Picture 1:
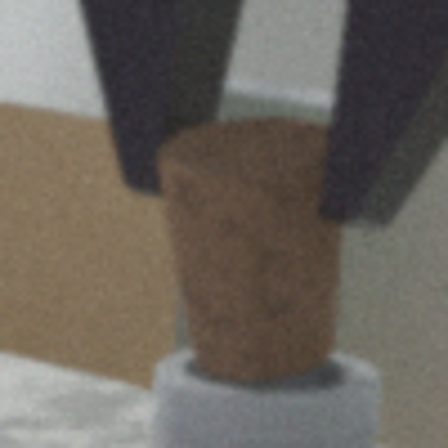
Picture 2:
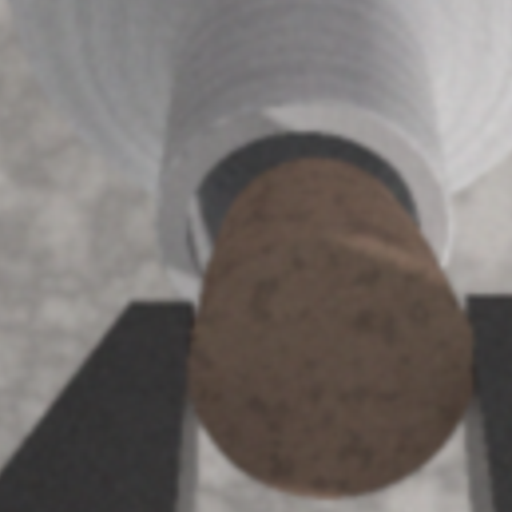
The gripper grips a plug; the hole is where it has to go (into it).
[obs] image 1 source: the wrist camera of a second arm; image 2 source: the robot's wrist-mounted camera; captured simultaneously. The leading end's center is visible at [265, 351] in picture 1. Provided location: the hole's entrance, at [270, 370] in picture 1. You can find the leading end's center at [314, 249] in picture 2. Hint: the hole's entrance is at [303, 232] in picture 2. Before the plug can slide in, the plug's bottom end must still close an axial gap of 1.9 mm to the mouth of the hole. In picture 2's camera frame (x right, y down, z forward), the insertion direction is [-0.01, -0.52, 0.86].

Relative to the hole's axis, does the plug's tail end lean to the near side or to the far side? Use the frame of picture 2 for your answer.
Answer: near side
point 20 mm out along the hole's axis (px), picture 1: [283, 191]
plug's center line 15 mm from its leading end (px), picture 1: [255, 224]
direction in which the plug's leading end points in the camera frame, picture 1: [0.03, 0.96, 0.27]
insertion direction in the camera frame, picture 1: [-0.08, 0.99, 0.07]
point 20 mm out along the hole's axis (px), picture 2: [304, 382]
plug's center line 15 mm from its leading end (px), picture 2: [325, 319]
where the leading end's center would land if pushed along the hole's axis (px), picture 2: [314, 236]
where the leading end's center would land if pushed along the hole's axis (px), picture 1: [264, 368]
